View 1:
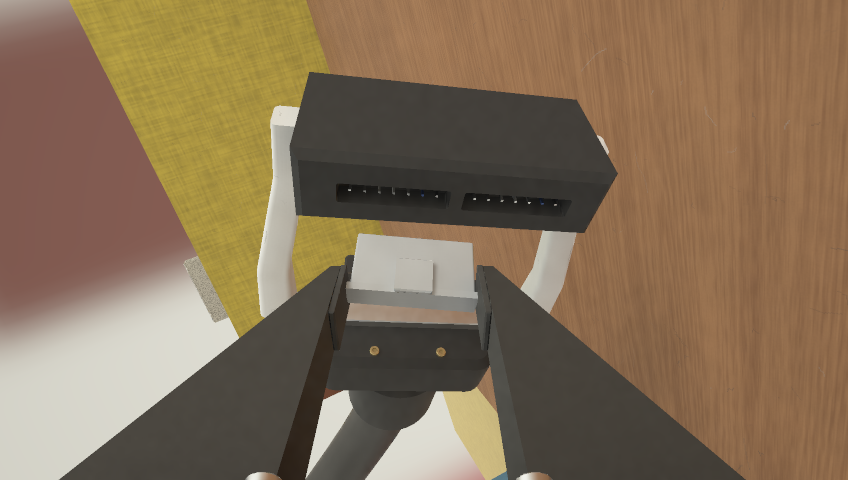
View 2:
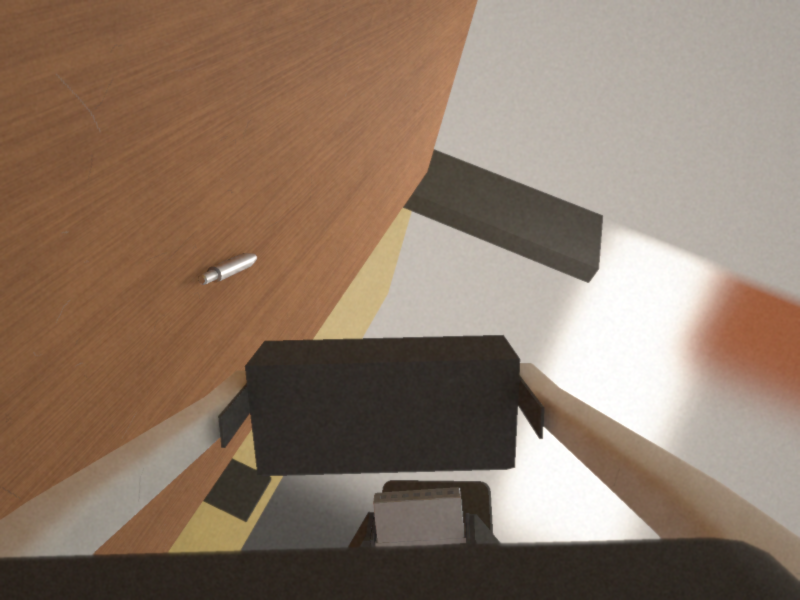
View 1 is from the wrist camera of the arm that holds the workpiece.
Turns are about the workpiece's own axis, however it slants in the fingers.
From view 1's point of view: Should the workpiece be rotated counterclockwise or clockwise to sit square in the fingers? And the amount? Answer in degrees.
5 deg counterclockwise
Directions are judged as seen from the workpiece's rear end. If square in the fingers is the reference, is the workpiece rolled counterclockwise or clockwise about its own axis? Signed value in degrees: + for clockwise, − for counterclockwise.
+5
